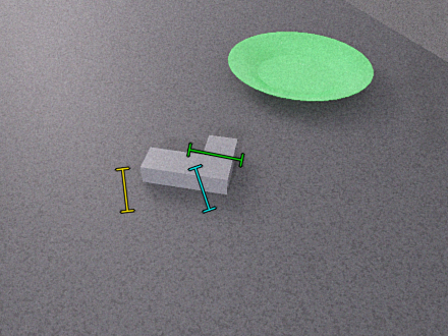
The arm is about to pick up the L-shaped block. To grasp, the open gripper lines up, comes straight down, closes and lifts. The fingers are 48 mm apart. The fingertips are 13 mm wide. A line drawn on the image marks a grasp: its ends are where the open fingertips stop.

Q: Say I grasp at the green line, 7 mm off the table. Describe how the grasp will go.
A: It's held firmly, and lifts cleanly.
